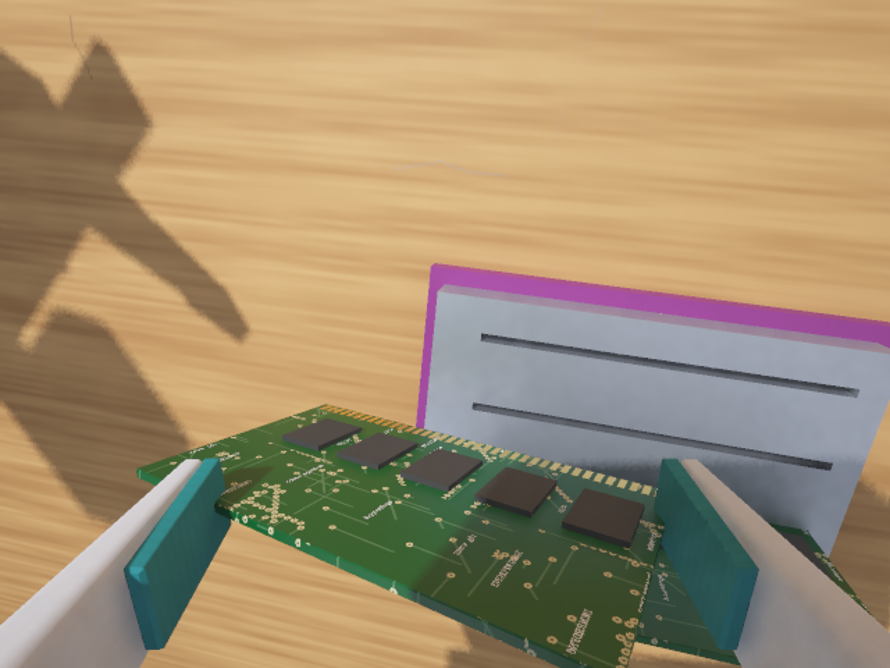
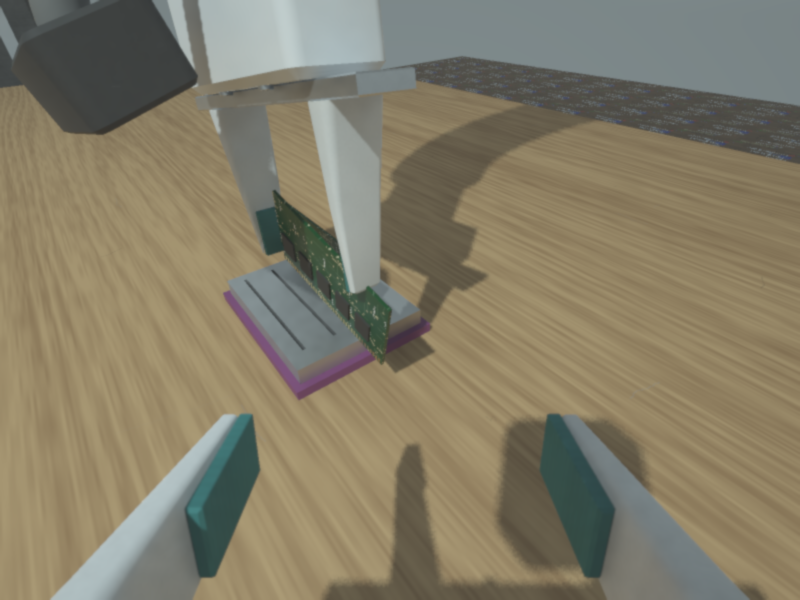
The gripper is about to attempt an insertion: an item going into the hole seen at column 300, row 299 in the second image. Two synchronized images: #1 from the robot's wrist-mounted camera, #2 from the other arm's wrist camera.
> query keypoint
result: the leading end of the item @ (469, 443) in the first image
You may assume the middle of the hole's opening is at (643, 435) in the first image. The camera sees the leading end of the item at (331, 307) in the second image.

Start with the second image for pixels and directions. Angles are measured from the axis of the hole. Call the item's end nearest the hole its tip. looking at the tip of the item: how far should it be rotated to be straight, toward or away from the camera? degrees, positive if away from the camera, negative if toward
-21°
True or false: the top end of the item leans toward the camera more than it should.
True
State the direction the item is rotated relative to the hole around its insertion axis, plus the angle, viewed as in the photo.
counterclockwise, 5°
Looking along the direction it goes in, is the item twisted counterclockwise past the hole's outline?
Yes.
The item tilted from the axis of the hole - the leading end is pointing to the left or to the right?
Left
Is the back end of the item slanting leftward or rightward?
It slants rightward.
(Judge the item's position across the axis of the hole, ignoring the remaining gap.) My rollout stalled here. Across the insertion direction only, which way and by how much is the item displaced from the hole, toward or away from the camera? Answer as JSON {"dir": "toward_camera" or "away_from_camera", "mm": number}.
{"dir": "toward_camera", "mm": 34.6}
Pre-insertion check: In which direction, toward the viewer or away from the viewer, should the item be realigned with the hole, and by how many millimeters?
Away from the viewer, 34.6 mm
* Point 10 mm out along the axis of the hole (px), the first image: (652, 457)
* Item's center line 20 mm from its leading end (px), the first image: (417, 478)
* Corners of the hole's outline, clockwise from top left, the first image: (478, 403), (825, 462), (823, 469), (477, 410)
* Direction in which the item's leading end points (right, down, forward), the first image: [0.49, -0.11, 0.86]
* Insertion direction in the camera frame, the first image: [0.18, -0.27, 0.95]
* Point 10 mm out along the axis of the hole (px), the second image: (297, 284)
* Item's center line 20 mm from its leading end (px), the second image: (329, 283)
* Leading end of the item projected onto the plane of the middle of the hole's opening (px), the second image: (335, 332)
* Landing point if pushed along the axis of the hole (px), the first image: (478, 410)
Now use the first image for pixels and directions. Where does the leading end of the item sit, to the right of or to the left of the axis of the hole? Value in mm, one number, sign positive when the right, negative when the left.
-36.8
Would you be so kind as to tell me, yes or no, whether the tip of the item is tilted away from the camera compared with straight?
Yes
